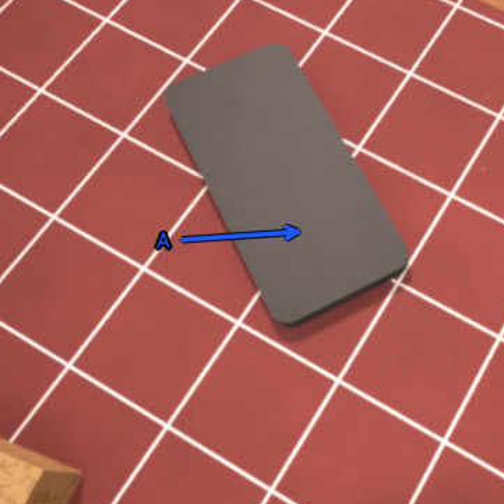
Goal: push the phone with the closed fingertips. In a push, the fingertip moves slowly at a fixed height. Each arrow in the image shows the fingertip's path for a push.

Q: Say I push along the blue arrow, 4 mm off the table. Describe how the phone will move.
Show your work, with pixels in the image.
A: The push goes from (182, 239) to (297, 231).
In the image, it goes mostly right.
The center of mass is at (282, 175).
The push's line passes below the center of mass.
Pushing right, below the center of mass, turns it counterclockwise.
Answer: It slides, and turns counterclockwise by about 25° (seen from above).
